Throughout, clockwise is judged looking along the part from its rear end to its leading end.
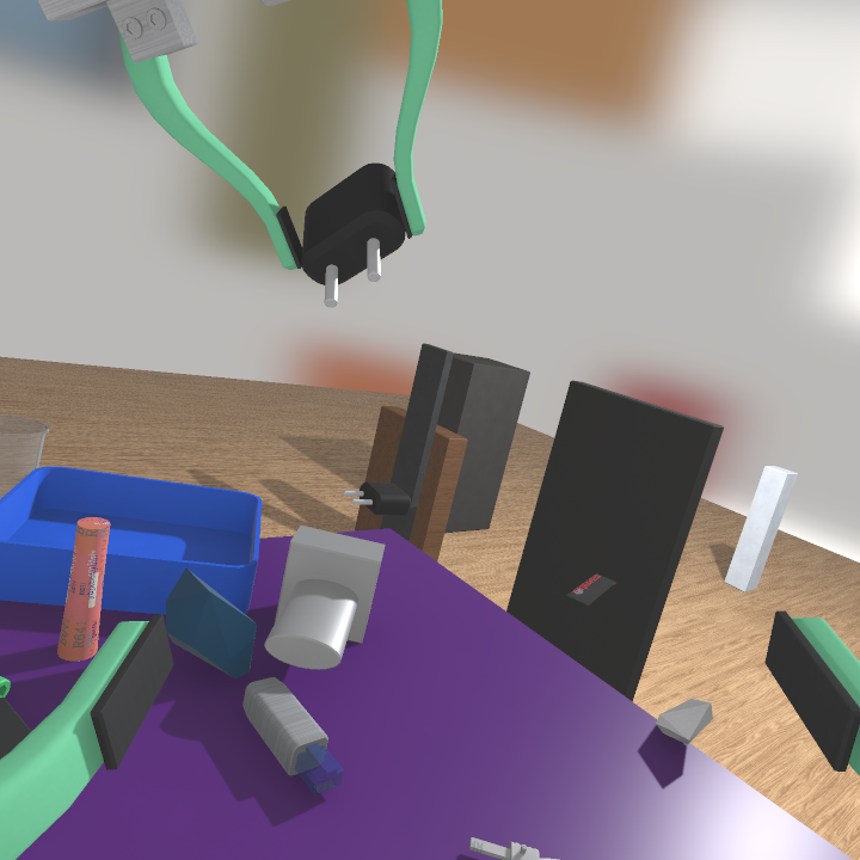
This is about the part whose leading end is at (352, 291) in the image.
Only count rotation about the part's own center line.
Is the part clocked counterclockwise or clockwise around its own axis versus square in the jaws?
Clockwise
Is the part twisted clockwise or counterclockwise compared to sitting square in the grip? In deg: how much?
Clockwise, 20°
